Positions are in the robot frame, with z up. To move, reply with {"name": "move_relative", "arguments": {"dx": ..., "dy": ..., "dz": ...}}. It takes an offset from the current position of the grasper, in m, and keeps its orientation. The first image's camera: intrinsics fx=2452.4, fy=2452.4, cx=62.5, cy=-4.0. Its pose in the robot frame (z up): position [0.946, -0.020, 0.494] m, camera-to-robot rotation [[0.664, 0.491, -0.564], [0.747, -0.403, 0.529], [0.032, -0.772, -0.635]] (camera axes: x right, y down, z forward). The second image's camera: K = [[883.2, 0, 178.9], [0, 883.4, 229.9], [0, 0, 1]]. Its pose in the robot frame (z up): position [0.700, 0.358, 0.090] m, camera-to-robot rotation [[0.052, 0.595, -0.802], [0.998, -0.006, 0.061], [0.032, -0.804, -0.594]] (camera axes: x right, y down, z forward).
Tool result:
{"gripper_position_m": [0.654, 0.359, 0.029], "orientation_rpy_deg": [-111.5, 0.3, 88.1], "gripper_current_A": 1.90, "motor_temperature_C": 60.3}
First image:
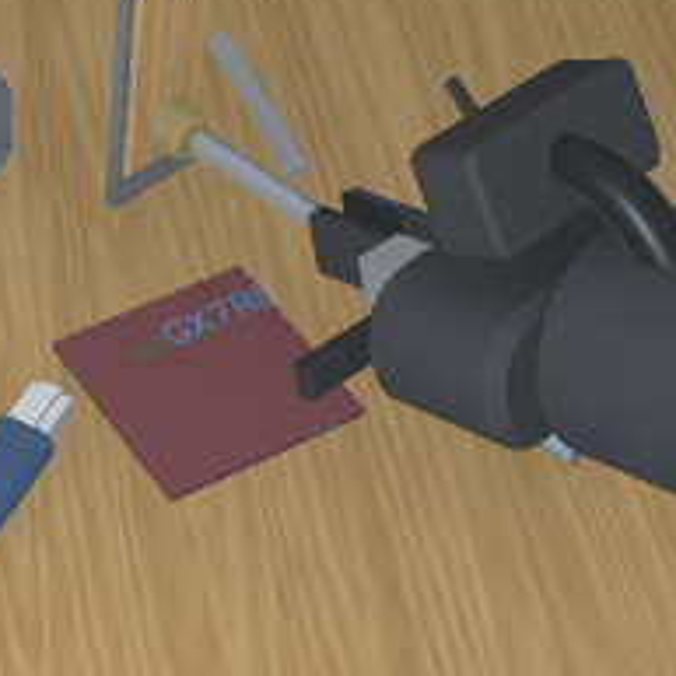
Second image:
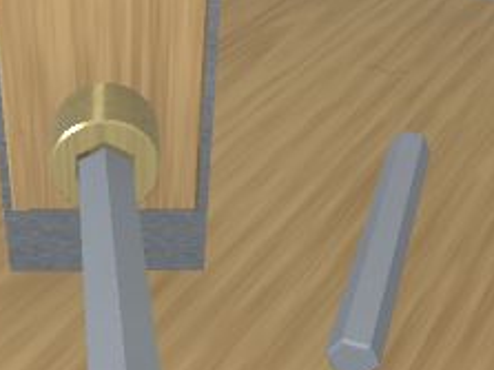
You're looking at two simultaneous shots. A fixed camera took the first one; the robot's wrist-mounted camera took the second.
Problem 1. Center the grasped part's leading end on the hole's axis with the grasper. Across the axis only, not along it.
{"name": "move_relative", "arguments": {"dx": 0.000, "dy": 0.000, "dz": -0.001}}
